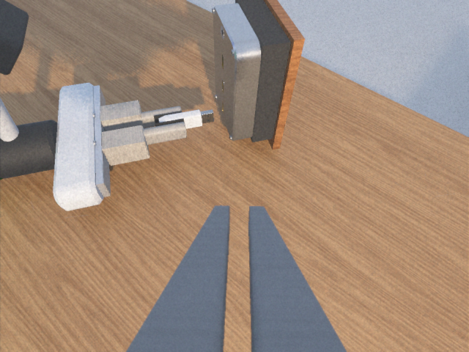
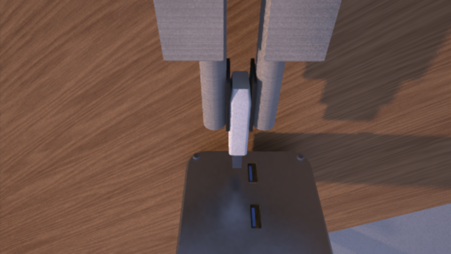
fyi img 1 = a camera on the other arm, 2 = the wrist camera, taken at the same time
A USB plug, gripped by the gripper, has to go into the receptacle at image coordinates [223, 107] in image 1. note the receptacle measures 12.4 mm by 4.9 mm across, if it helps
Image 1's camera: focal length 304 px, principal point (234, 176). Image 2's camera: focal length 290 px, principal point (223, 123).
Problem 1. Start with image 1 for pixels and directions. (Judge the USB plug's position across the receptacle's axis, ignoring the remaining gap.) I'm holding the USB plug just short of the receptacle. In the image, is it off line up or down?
down
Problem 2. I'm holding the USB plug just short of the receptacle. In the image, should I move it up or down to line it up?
up
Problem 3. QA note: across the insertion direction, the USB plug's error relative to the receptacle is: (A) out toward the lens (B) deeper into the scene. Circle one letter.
A
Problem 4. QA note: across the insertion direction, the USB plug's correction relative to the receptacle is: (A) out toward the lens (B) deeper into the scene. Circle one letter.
B
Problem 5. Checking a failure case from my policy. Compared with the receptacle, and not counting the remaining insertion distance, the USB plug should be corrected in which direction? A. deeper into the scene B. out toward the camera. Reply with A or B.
A
